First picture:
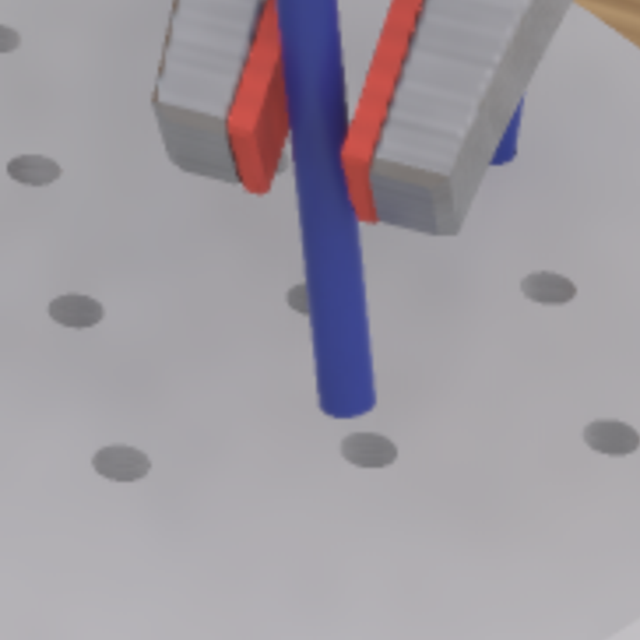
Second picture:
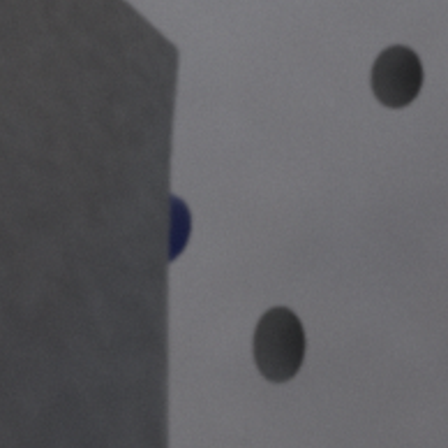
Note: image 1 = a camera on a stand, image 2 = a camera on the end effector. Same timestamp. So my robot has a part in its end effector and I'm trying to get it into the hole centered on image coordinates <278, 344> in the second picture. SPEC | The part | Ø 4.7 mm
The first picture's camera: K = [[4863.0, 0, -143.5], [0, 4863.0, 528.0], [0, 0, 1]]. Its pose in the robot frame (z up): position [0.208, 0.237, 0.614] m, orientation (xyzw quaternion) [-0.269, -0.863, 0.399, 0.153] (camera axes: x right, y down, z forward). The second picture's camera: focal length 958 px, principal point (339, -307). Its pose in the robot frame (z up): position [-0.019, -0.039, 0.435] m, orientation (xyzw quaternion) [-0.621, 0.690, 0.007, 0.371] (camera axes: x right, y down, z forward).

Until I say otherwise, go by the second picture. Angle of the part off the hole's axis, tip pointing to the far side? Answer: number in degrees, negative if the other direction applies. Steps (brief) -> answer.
Tip at (163, 229)
10 mm back along its center line: (88, 203)
If it were straight, that would be at (64, 222)
The difference has a component of 19.0 px to the near side
At about 11.06 px/mm, that's 19.0 / 11.06 = 1.7 mm
Its tail end leans asin(1.7 / 10) = 10° that way, so its tip points to the far side
Final answer: 10
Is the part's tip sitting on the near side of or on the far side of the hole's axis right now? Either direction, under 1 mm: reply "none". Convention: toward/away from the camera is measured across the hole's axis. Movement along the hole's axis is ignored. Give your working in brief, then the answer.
The second picture: tip at (163, 229), hole at (278, 344)
The first picture: tip at (347, 401), hole at (368, 450)
Let g be the gap along the axis, d the offset away from the second picture's camera, and s the offset downward in the second picture
s ≈ -7.2 mm
In the second picture it looks 8.3 mm out along the axis: 0.57 g + 0.82 d + 0.06 s = 8.3
In the first picture it looks 3.6 mm out along the axis: 0.79 g - 0.41 d + 0.46 s = 3.6
Solving: g = 10.5 mm, d = 3.4 mm
Final answer: Far side
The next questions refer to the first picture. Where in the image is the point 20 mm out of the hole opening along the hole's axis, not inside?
(396, 258)
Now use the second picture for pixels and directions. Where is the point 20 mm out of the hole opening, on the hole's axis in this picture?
(93, 356)
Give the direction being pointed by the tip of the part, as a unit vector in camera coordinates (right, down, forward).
[0.36, 0.58, 0.73]
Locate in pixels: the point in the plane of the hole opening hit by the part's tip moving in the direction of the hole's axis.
(248, 235)
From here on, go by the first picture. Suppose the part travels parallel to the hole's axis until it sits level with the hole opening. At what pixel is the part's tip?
(332, 502)
